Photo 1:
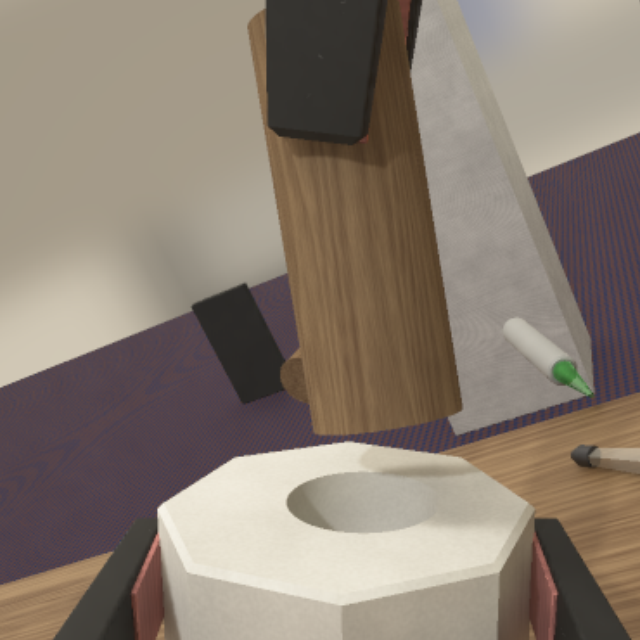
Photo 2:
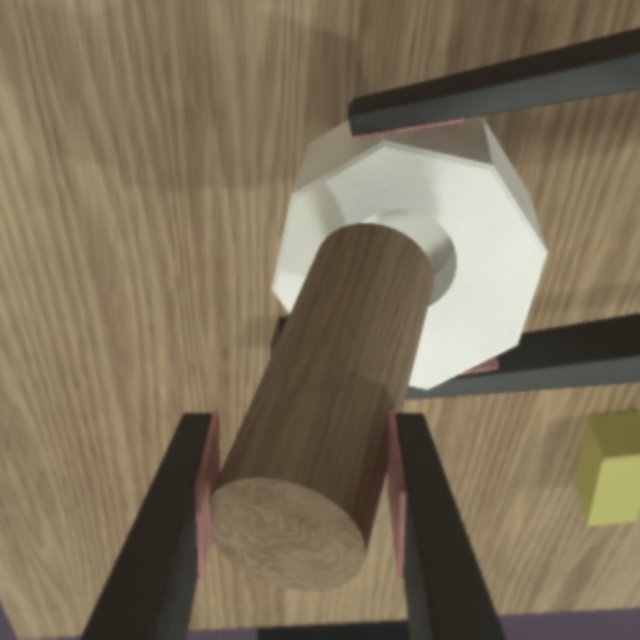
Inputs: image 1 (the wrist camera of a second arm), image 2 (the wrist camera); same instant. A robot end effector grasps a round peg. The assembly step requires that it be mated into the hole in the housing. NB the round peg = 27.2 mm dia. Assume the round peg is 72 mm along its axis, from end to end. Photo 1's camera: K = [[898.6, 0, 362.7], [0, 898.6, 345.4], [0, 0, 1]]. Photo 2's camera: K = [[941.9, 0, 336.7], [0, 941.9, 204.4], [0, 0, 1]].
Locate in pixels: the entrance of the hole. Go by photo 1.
[363, 499]

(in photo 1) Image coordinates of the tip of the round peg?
[388, 419]

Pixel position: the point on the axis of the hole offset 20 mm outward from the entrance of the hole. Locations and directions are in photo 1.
[363, 392]

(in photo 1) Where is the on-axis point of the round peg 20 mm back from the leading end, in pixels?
[370, 309]

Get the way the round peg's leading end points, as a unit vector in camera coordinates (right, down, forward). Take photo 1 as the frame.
[0.16, 0.99, 0.04]

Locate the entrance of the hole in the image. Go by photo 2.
[399, 262]

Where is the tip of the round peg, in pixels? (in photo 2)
[373, 273]

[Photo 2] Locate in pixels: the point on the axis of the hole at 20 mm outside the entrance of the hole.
[397, 301]

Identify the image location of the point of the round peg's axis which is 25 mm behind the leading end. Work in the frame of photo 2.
[348, 346]

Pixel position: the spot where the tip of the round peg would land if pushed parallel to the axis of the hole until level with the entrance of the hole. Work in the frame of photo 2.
[376, 248]

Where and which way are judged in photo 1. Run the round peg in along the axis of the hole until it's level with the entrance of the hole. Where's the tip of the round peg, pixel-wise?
[387, 489]

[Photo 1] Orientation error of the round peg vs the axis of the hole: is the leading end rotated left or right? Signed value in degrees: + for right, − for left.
9

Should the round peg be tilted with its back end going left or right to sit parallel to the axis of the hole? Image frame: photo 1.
right

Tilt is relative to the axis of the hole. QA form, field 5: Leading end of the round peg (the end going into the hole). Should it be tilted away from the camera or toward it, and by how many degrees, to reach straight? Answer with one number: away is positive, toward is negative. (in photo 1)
11°

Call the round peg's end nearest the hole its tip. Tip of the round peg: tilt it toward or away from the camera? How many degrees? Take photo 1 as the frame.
Away, 11°

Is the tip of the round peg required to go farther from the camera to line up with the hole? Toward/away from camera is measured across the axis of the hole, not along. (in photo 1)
no

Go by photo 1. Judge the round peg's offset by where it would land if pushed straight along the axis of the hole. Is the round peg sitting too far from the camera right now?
Yes
